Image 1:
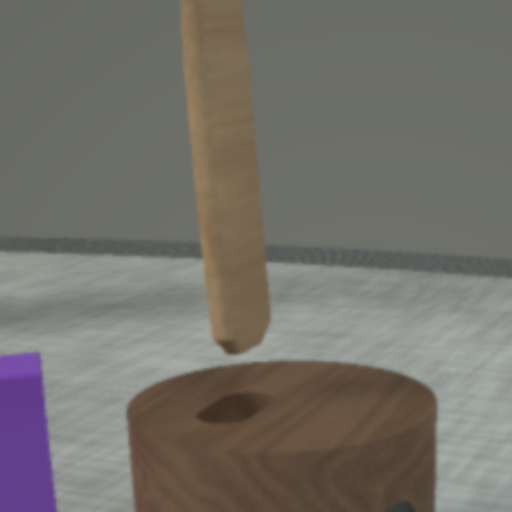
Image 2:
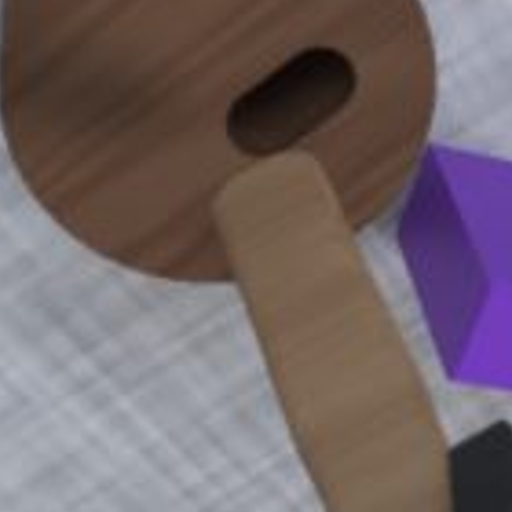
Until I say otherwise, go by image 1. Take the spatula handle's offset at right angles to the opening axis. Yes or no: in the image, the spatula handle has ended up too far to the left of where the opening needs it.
No
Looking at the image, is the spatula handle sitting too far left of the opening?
No
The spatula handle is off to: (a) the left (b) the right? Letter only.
b
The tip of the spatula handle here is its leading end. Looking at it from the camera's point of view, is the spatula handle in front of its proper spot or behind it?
behind
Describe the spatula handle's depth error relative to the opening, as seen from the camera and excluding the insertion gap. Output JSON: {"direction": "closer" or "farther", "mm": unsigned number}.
{"direction": "farther", "mm": 7.9}
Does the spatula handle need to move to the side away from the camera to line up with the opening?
No
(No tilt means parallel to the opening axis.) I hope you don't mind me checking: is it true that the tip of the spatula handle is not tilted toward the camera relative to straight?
Yes
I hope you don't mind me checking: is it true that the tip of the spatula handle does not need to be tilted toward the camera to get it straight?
No
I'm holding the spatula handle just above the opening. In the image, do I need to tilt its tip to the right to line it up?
No
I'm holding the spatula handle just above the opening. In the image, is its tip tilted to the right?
Yes
